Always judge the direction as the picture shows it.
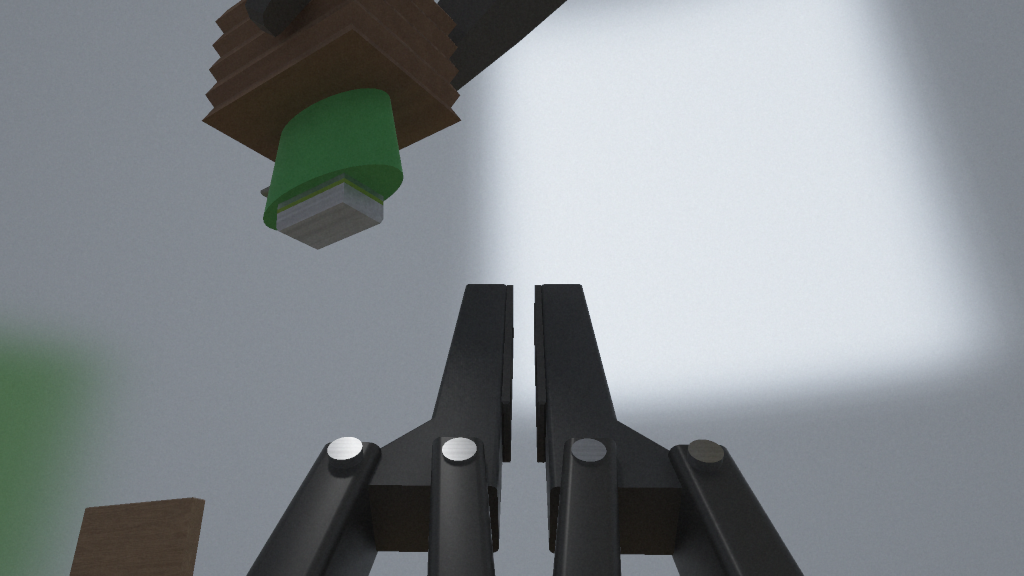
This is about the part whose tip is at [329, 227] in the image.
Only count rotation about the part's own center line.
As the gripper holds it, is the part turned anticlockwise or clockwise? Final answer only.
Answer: anticlockwise

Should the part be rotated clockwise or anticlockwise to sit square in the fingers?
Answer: clockwise

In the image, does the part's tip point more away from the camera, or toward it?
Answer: toward
